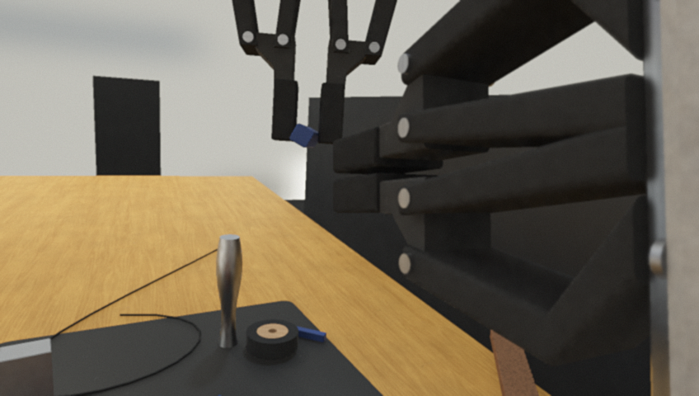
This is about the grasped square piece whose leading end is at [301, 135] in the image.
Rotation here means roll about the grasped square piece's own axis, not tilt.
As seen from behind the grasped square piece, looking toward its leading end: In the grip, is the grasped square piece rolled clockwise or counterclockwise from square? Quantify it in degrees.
27° counterclockwise

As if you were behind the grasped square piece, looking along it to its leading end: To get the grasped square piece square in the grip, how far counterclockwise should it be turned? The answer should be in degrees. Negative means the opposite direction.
-27

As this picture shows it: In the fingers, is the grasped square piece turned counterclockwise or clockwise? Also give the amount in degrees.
27° clockwise

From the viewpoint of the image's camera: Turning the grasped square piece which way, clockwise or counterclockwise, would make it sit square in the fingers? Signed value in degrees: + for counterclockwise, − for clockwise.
27
